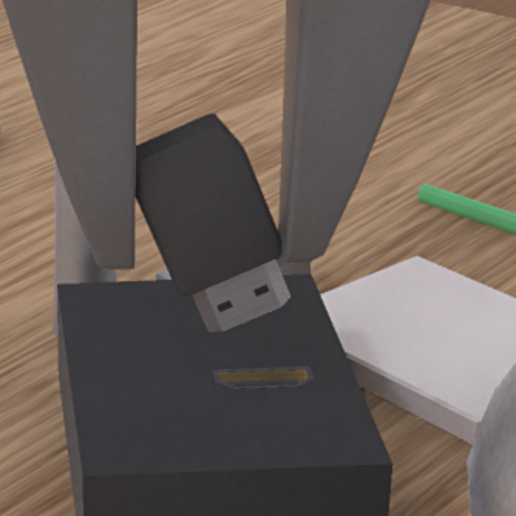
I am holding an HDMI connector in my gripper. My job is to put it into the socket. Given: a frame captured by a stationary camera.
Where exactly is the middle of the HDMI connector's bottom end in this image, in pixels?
[249, 314]
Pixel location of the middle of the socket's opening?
[263, 378]
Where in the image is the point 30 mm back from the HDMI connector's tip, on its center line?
[181, 153]
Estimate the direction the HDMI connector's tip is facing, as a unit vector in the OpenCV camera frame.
[0.41, 0.81, 0.41]
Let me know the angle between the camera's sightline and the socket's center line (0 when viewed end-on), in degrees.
60.7 degrees
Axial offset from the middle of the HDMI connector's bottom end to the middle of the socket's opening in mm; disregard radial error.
14.1 mm
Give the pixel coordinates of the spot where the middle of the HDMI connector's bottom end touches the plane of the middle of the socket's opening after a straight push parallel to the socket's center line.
[246, 391]
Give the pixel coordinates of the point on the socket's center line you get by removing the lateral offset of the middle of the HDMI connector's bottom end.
[267, 301]
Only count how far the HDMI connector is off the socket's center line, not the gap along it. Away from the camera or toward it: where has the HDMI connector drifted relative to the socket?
Toward it
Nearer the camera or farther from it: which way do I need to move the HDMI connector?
Farther from it.
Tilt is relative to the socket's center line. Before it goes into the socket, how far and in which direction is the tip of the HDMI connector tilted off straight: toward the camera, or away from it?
4.3° away from the camera
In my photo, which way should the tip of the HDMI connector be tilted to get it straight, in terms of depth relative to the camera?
Toward the camera
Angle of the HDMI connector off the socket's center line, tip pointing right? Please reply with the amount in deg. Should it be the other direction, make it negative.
+21.5
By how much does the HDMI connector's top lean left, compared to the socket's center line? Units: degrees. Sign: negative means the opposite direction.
+21.5
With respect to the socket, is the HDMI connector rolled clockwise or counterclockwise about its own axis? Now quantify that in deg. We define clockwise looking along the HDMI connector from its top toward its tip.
counterclockwise, 3.4 degrees
